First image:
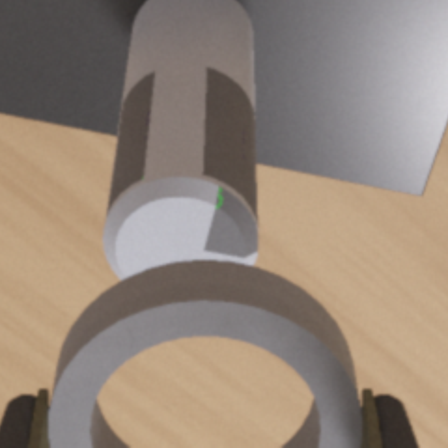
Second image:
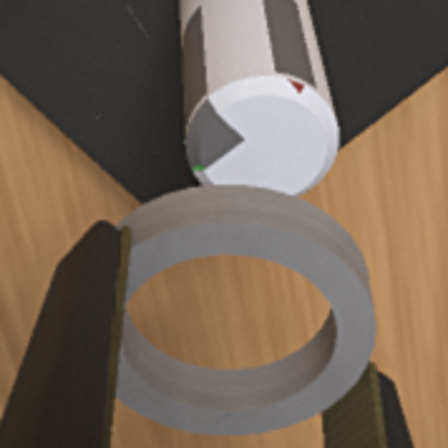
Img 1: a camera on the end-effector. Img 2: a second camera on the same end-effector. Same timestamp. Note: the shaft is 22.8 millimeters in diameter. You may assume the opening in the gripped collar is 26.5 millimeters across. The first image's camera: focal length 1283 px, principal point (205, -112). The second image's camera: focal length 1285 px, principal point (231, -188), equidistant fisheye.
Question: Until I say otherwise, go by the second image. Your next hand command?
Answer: Tilt the gripped collar's rear end 3 degrees right, pivoting on its leading end. Move the gripped collar 7.0 mm right and 1.4 mm closer to the camera. Then push it straight on.
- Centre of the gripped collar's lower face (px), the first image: (205, 384)
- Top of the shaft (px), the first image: (180, 250)
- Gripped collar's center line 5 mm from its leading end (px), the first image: (205, 414)
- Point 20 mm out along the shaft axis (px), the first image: (174, 351)
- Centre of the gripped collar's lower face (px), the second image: (228, 296)
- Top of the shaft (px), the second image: (263, 150)
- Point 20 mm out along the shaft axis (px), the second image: (275, 229)
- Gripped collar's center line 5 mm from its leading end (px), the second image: (228, 322)
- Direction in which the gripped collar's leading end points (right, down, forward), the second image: [0.00, -0.34, 0.94]
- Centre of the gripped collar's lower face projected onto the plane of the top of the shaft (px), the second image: (217, 163)
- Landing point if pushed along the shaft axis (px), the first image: (209, 219)

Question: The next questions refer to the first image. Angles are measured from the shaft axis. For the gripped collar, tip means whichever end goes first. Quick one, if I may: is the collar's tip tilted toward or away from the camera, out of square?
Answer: Away

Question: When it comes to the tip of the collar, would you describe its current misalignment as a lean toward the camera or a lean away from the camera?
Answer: Away
